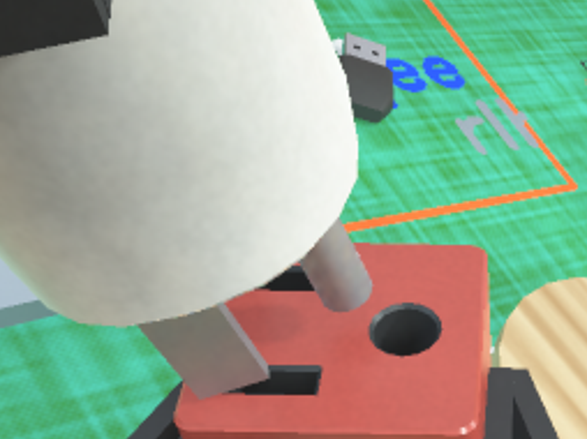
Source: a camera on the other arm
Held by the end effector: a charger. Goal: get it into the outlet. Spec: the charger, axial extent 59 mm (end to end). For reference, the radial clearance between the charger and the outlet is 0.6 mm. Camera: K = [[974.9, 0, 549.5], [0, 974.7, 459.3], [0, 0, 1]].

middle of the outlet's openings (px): (341, 327)
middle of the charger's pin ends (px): (287, 314)
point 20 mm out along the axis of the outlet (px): (301, 142)
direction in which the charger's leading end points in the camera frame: [0.19, 0.53, 0.83]
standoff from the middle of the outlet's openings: 0.19 cm
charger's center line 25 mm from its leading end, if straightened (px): (216, 59)
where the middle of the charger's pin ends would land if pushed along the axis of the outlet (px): (291, 329)
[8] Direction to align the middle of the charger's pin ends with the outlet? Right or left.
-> right
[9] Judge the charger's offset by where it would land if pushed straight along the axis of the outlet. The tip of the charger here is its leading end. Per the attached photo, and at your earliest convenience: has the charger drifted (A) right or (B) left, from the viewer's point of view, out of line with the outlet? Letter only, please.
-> B
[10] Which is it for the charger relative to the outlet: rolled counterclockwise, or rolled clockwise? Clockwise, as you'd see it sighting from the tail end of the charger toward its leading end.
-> counterclockwise
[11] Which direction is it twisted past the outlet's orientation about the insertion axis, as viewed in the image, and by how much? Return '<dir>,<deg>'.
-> counterclockwise,13
